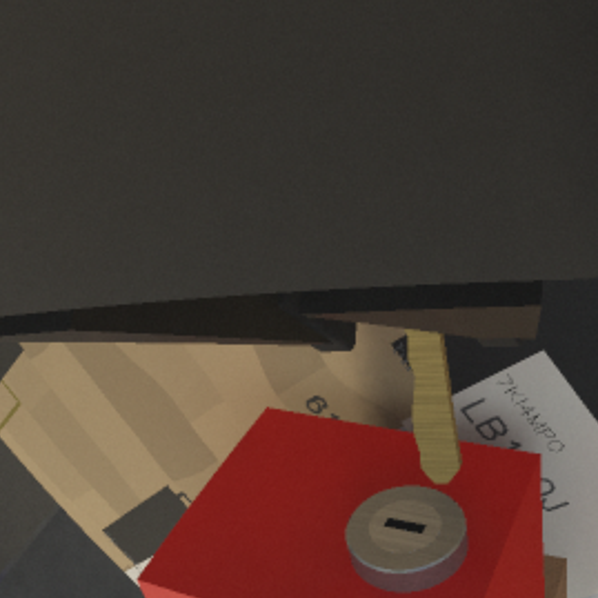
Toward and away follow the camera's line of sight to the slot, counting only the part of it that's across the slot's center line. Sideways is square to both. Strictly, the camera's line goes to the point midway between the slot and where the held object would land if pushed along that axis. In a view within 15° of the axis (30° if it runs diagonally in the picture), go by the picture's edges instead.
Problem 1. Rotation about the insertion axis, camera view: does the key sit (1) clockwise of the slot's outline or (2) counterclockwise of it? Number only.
2

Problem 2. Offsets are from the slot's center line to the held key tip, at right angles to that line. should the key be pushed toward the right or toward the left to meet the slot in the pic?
toward the left

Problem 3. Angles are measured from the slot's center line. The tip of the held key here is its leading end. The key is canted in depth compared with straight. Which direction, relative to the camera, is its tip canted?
Toward the camera

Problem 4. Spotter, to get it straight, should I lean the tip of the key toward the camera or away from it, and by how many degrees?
Away from the camera, 8°

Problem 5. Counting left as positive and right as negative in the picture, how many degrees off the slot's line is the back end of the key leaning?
3°

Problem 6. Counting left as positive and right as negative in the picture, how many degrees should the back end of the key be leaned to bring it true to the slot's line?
-3°

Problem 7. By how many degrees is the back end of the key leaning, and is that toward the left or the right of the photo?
3°, toward the left.
